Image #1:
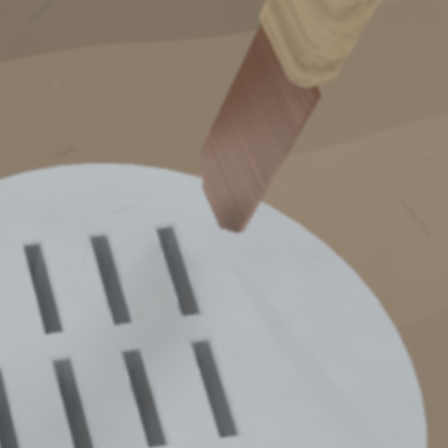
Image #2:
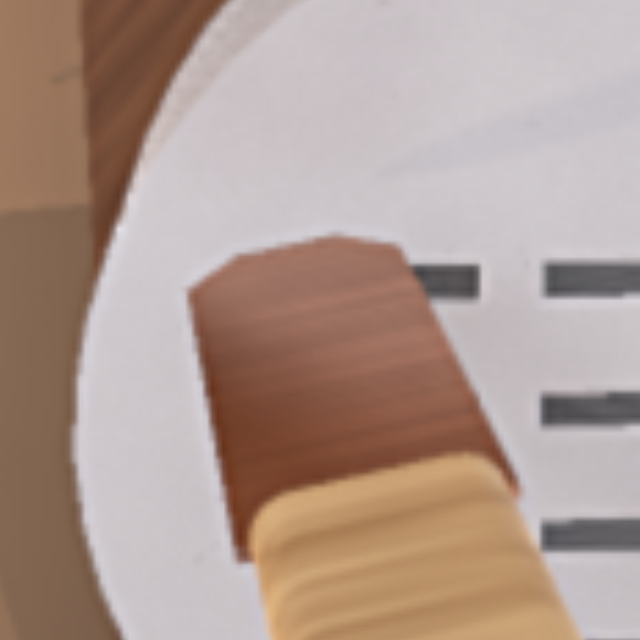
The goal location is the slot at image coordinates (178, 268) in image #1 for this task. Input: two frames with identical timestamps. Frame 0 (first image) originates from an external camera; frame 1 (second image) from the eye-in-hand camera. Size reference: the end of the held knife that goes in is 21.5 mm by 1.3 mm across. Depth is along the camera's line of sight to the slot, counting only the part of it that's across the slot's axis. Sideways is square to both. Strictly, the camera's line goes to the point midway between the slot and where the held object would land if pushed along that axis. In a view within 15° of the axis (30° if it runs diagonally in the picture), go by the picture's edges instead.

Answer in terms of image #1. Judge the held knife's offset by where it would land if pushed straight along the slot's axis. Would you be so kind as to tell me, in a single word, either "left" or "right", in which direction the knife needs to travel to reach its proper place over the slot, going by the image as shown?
left

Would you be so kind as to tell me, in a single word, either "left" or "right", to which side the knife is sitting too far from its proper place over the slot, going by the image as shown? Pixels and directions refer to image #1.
right

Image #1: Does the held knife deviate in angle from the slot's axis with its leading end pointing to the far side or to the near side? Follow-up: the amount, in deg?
7° to the far side

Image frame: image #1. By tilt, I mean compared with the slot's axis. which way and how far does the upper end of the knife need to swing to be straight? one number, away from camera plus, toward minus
+7°

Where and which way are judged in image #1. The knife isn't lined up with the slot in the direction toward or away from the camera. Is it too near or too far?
Too far

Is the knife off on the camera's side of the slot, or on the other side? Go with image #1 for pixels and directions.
the other side

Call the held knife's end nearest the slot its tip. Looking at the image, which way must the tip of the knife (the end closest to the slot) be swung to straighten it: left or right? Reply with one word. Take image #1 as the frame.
right

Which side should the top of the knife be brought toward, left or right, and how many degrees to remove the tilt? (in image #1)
Left, 5°

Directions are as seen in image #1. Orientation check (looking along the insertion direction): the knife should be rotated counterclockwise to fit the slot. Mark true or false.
False

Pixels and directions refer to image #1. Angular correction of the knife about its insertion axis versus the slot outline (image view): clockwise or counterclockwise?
clockwise
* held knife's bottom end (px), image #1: (212,208)
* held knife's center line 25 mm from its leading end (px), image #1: (242,151)
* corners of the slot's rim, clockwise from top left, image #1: (156,226), (173,224), (201,312), (183,314)
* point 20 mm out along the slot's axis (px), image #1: (194,216)
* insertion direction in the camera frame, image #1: [0.00, 0.51, 0.86]
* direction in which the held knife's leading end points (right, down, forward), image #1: [-0.04, 0.38, 0.92]
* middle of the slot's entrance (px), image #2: (369,286)
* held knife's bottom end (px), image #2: (286,247)
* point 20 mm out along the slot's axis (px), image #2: (369,359)
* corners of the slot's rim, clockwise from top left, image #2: (256,270), (480,266), (480,301), (257,305)
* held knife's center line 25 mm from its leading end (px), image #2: (316,336)
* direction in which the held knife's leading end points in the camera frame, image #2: [-0.20, -0.27, 0.94]
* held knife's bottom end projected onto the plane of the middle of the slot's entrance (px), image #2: (289,215)
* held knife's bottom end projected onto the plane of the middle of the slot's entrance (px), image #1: (204,234)
